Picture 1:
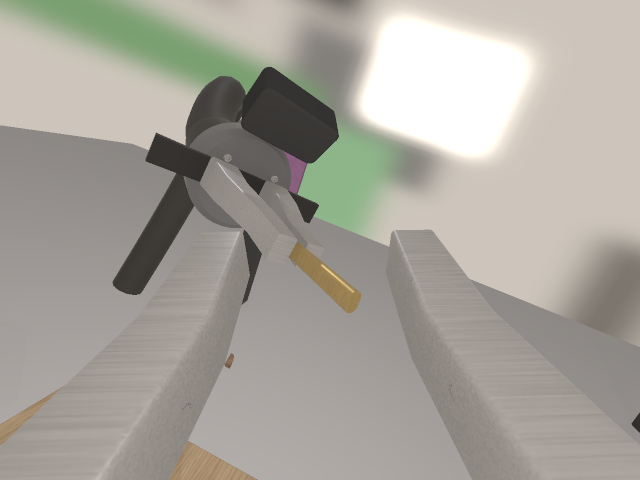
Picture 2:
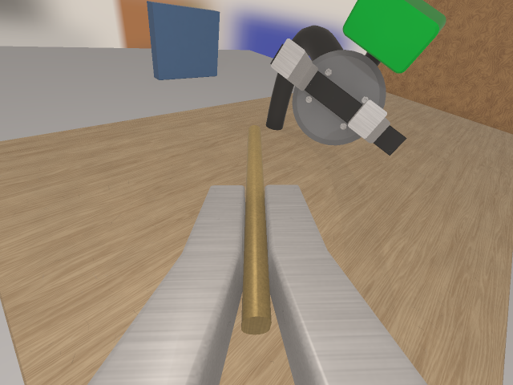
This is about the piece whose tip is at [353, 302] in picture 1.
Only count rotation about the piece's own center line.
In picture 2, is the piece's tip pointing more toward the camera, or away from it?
away
